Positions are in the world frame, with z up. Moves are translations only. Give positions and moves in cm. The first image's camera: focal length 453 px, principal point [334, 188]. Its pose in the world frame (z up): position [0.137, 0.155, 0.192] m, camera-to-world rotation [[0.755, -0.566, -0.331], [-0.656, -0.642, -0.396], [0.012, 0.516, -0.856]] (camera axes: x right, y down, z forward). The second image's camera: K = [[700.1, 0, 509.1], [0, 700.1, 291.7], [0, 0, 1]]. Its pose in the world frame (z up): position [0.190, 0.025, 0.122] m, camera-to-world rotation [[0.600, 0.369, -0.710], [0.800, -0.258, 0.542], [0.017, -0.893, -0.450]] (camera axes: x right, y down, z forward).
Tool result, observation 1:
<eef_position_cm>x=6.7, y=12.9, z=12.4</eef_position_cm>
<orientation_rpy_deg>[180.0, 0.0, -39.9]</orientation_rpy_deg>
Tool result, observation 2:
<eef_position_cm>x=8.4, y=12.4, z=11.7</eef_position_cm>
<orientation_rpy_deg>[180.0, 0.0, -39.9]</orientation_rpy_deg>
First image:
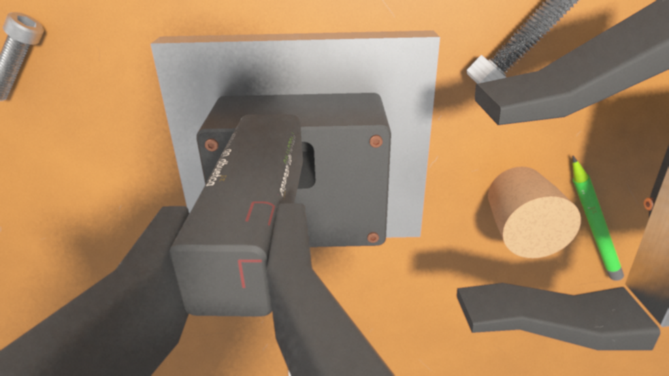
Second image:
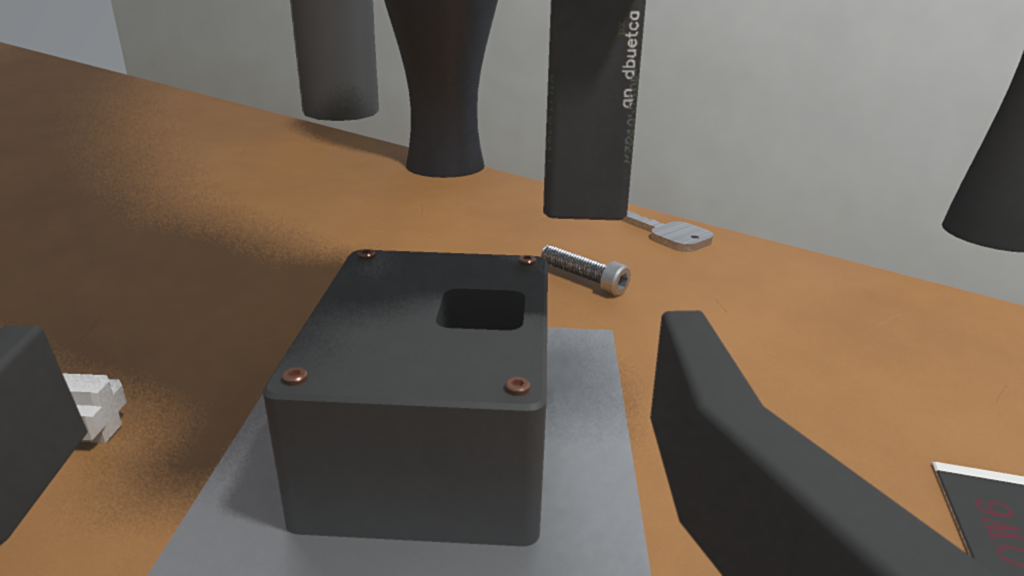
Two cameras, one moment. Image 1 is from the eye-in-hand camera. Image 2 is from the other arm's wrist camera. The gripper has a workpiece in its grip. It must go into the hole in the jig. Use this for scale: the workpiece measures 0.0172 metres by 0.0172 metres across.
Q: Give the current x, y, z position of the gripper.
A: x=8.4, y=12.4, z=11.7
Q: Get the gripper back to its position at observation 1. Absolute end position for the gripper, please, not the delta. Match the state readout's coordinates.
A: x=6.7, y=12.9, z=12.4
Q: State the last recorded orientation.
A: [180.0, 0.0, -39.9]
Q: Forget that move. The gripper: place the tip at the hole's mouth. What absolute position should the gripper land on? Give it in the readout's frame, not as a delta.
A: x=7.1, y=10.7, z=9.2
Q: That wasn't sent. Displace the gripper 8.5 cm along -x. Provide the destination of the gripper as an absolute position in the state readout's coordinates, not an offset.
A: x=-0.1, y=12.4, z=11.7
